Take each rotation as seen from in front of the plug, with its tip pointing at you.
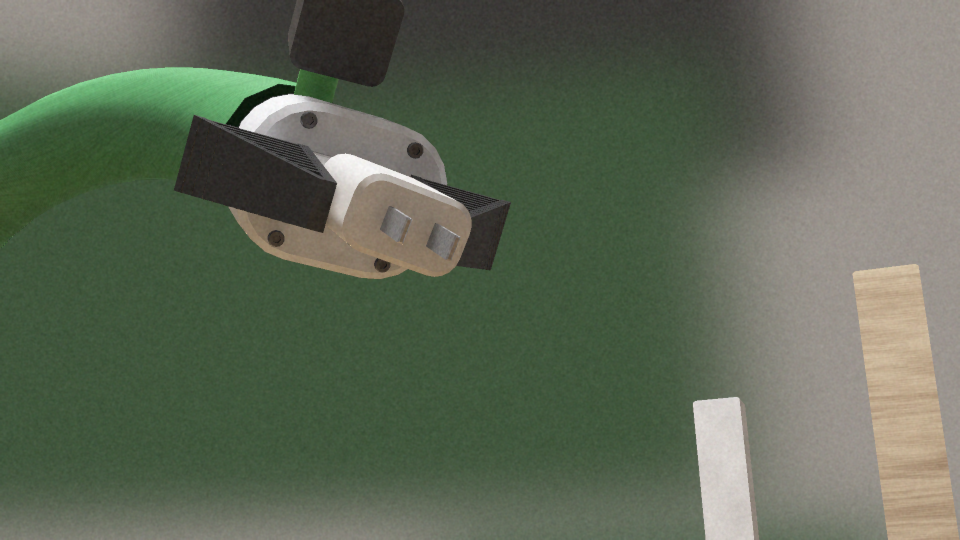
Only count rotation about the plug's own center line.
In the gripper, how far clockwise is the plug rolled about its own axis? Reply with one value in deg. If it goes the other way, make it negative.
5
